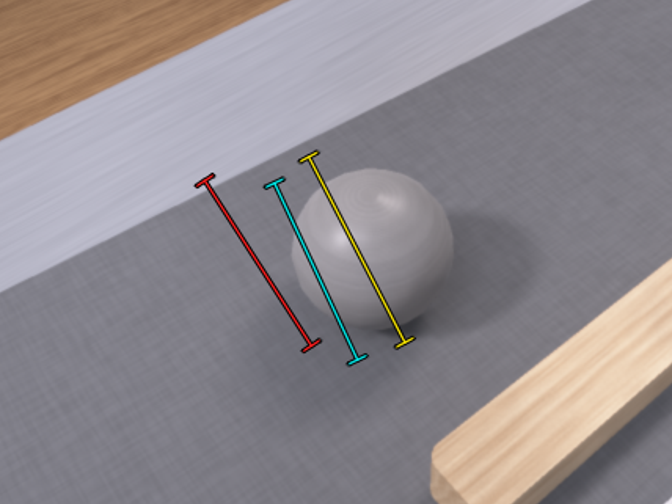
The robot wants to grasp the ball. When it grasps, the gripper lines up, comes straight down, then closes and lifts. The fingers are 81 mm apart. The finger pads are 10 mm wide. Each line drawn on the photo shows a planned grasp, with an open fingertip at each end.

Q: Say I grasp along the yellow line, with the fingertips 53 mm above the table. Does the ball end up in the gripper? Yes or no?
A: No
